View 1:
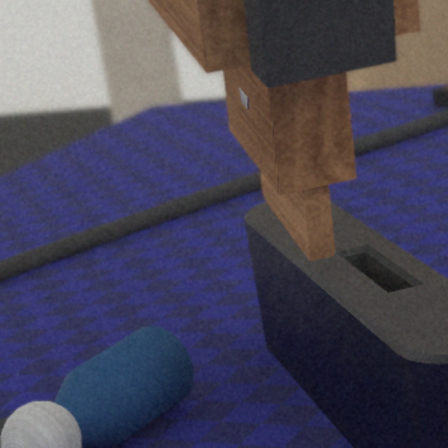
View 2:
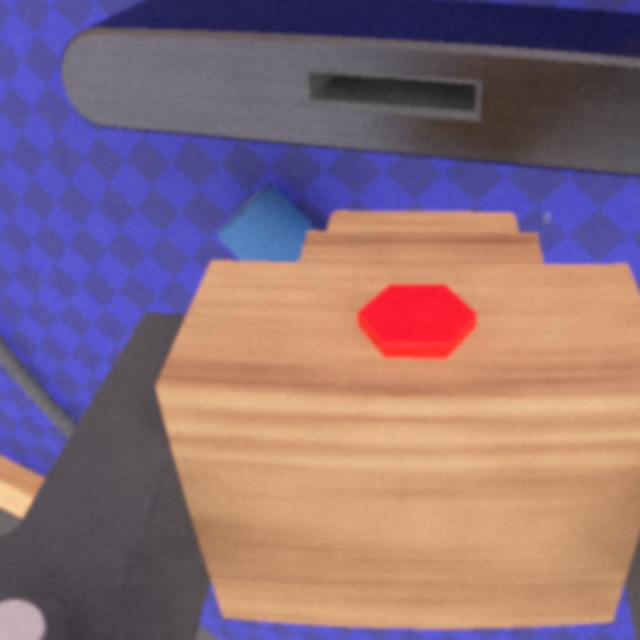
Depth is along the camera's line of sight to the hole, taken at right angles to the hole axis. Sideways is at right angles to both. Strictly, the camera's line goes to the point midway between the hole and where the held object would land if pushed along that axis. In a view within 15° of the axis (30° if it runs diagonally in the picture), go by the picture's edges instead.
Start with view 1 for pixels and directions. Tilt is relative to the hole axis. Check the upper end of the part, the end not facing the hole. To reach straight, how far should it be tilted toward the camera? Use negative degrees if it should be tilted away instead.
-11°

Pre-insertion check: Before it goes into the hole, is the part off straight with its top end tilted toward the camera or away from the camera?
Its top end is tilted 11° toward the camera.

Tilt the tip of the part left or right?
Right

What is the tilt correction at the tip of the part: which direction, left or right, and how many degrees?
Right, 3°

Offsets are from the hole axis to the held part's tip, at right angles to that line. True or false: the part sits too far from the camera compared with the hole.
False

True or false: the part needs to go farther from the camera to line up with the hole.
True

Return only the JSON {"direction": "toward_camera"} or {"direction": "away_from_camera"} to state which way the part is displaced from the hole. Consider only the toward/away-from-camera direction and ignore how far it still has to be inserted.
{"direction": "toward_camera"}

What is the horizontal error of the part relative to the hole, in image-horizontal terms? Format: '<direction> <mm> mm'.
left 12.1 mm
